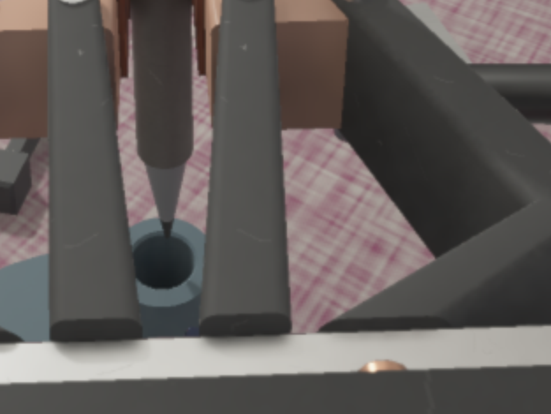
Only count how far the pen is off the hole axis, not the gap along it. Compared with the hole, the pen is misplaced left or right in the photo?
Right
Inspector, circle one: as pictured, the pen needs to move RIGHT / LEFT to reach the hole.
Left
